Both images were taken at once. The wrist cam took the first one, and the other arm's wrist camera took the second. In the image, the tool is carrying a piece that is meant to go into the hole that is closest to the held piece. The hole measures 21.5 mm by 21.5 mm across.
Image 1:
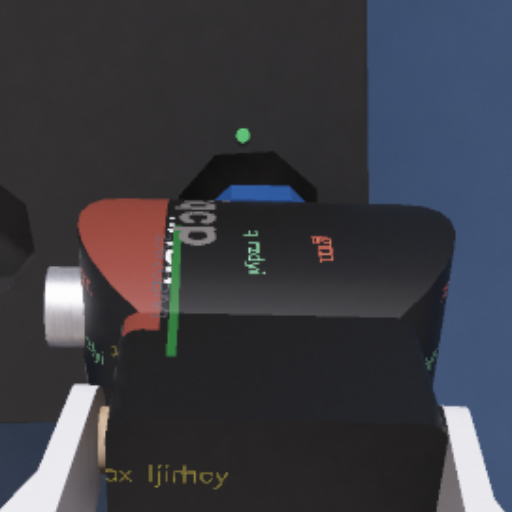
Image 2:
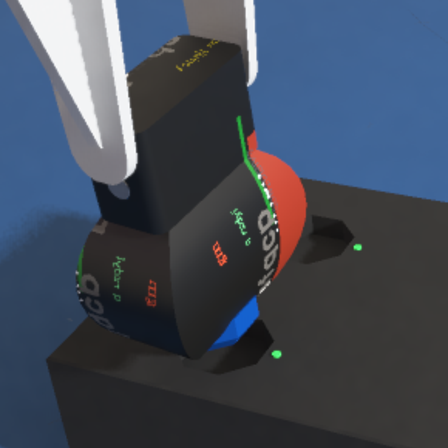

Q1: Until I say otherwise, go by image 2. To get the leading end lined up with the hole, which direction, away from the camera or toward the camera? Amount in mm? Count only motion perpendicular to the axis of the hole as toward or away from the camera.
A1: Away, 0.4 mm

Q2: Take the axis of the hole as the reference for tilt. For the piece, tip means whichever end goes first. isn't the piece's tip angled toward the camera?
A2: no

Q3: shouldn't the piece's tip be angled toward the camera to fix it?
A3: yes

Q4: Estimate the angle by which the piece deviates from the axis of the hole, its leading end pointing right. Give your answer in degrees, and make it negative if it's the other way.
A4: 2

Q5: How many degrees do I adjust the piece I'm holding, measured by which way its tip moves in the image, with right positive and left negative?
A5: -2°

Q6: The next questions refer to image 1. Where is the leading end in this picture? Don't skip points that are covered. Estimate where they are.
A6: (256, 240)

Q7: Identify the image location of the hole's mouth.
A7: (249, 219)

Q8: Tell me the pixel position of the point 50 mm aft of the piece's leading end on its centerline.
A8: (269, 418)

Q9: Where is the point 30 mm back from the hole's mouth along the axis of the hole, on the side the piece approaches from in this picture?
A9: (238, 308)

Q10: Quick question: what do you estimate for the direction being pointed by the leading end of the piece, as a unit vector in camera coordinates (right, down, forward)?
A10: [0.01, -0.56, 0.83]

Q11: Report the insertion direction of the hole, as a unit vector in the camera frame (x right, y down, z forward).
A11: [0.08, -0.56, 0.82]

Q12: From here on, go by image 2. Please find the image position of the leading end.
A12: (213, 326)

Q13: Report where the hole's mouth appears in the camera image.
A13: (224, 342)

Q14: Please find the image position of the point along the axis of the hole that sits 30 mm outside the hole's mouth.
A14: (206, 233)

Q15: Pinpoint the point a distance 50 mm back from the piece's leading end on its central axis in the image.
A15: (172, 139)

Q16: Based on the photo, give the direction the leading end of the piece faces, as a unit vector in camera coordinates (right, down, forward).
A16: [0.11, 0.77, 0.63]

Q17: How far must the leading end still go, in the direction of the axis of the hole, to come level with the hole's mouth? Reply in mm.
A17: 5.3 mm

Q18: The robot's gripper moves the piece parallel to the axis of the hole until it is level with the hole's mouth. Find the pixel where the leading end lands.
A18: (216, 345)

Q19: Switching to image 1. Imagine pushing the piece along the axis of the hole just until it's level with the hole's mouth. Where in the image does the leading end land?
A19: (258, 226)
